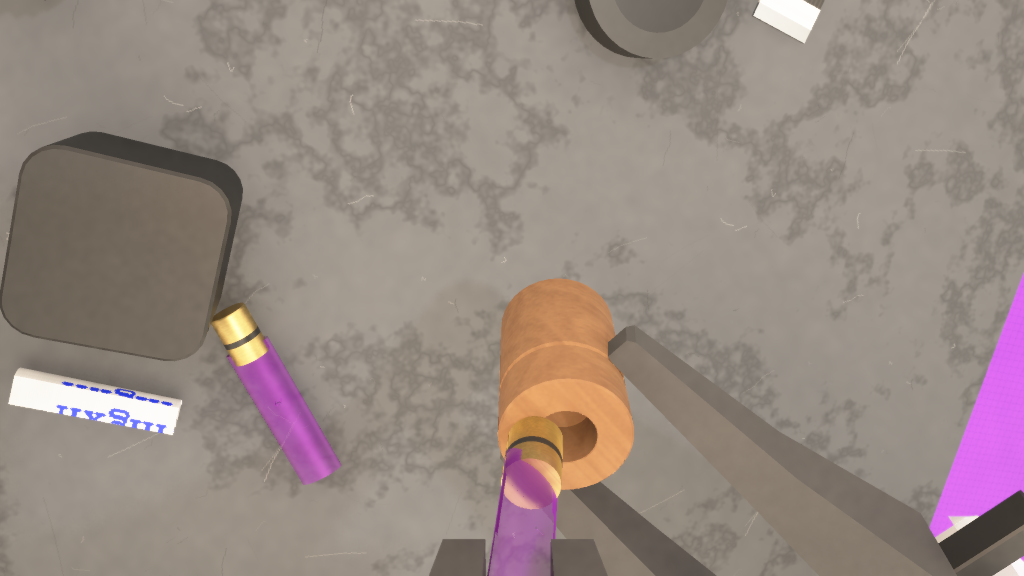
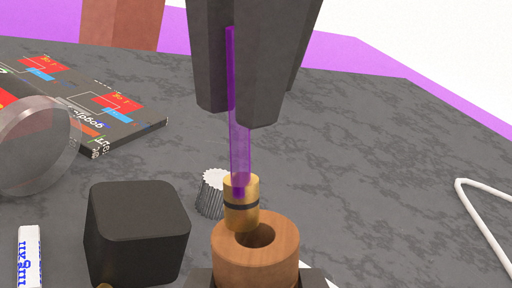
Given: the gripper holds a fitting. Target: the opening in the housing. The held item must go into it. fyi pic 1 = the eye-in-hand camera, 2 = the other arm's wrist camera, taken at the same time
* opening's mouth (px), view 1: [566, 437]
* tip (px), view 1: [535, 438]
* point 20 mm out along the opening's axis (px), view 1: [572, 513]
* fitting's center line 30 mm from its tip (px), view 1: [524, 547]
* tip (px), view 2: [241, 223]
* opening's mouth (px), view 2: [254, 234]
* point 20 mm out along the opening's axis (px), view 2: [253, 172]
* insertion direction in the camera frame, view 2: [0.02, 0.89, 0.45]
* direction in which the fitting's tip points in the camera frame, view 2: [0.01, 0.94, 0.35]
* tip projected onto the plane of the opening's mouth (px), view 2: [242, 225]
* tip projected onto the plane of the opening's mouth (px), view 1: [535, 436]
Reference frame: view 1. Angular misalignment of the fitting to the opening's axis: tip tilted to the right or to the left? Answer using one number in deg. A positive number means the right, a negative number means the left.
4.0
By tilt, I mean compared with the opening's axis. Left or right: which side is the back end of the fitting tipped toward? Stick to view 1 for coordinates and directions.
Left
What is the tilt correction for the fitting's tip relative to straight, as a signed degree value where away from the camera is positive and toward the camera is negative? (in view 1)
-5.1°
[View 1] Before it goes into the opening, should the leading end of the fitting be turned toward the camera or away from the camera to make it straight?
toward
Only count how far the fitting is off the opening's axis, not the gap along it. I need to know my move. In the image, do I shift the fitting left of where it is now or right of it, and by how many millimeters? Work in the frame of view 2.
Right of it, 3.5 mm
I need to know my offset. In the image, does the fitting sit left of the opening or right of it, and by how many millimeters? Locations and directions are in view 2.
Left of it, 3.5 mm
